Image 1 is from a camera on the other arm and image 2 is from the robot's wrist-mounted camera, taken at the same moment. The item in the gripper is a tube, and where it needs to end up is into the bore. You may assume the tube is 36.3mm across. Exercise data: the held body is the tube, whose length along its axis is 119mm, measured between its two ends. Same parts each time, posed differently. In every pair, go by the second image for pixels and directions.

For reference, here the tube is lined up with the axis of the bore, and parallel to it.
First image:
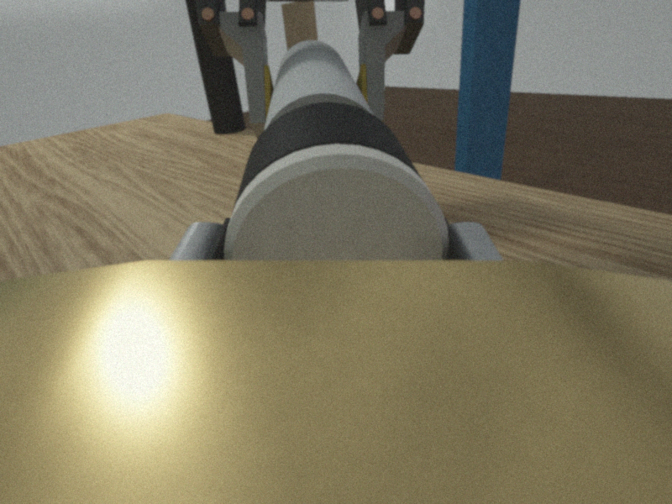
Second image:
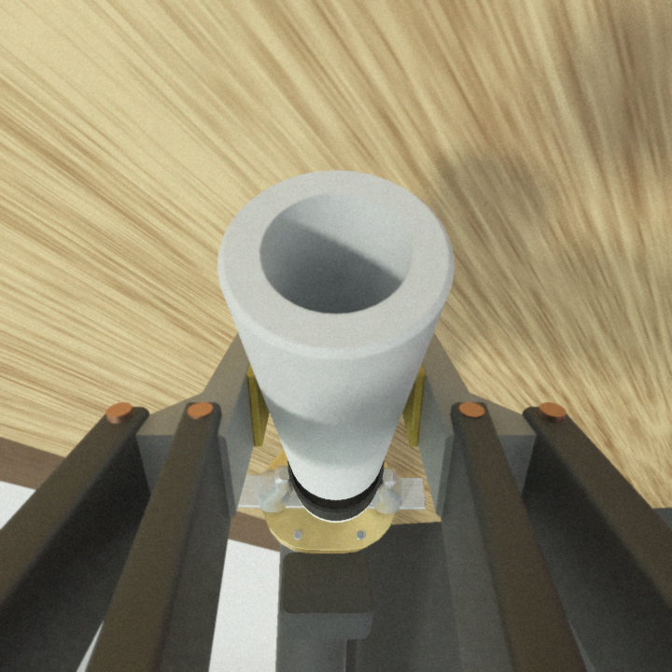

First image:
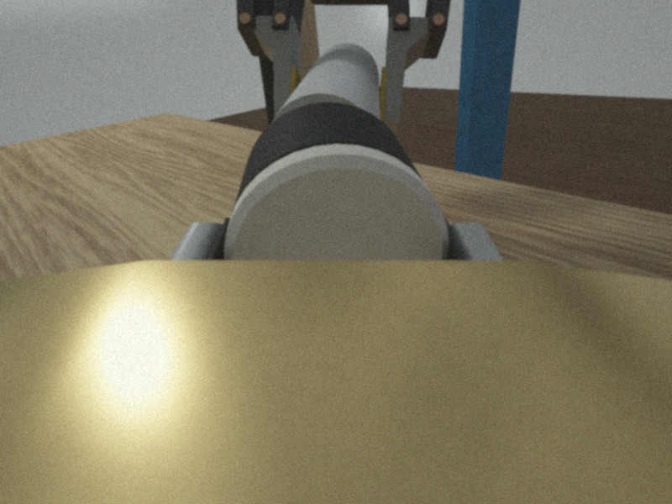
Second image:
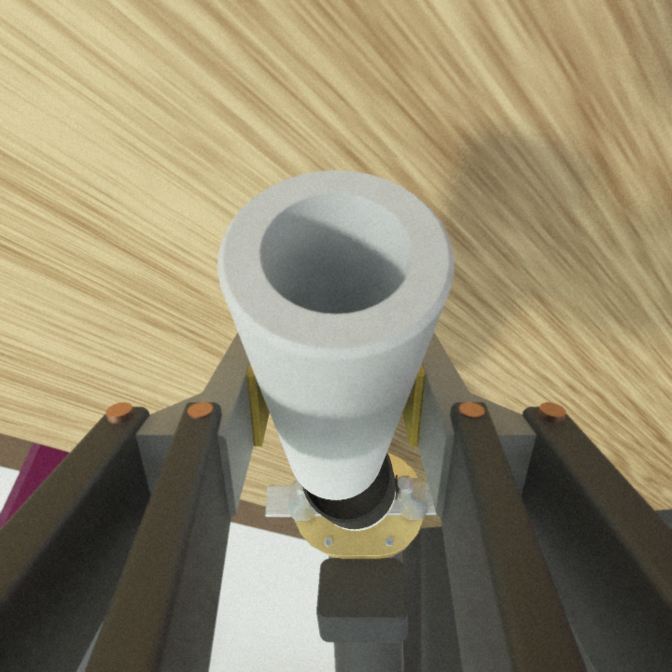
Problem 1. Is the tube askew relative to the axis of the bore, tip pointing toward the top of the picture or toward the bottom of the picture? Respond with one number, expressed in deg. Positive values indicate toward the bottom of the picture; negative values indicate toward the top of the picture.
0
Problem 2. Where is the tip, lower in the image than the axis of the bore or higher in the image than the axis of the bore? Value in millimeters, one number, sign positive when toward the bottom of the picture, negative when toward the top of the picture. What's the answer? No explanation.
-2.5
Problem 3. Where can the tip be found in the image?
[335, 450]
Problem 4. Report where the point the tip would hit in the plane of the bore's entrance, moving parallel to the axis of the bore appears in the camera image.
[346, 467]
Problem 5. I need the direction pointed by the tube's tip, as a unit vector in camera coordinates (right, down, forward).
[0.00, 0.48, 0.88]

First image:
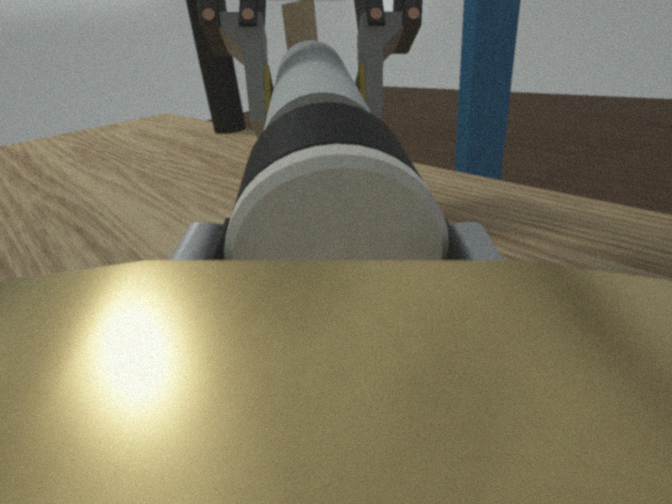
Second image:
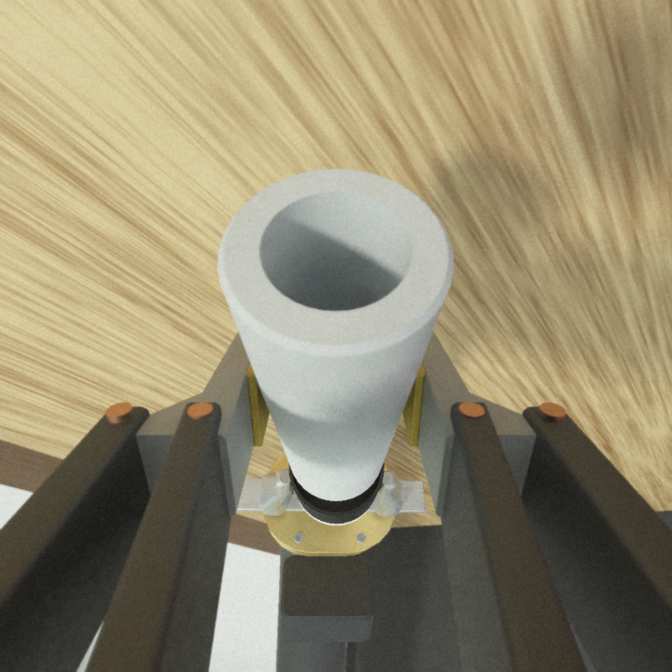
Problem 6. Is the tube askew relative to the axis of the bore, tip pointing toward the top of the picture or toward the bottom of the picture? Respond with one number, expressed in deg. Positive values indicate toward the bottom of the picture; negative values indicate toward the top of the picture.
0
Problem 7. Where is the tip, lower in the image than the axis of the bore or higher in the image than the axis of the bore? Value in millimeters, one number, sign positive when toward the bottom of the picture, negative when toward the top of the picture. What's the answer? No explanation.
-0.3
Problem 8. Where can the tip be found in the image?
[336, 451]
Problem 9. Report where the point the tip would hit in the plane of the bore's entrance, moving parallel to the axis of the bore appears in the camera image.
[336, 464]
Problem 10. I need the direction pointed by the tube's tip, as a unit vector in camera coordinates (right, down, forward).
[0.00, 0.48, 0.88]
